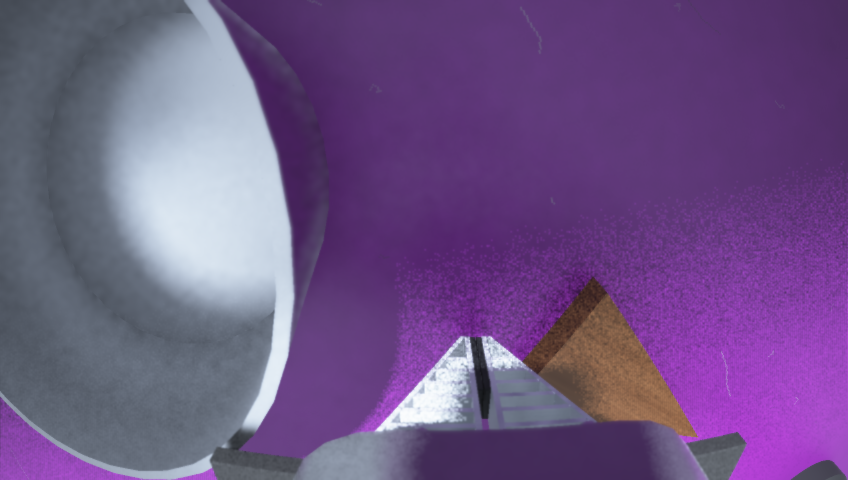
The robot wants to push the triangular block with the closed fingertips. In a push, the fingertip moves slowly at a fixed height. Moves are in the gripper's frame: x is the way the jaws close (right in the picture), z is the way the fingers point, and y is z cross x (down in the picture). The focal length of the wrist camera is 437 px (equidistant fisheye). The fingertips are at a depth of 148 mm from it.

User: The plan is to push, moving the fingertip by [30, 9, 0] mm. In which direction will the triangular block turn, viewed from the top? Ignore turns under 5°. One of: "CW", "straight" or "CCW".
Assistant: straight

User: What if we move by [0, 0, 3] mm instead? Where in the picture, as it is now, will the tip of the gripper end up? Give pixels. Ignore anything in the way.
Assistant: [473, 345]

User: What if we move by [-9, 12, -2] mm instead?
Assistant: [447, 383]

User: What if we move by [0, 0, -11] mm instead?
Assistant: [477, 367]

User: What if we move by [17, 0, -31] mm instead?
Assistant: [540, 402]
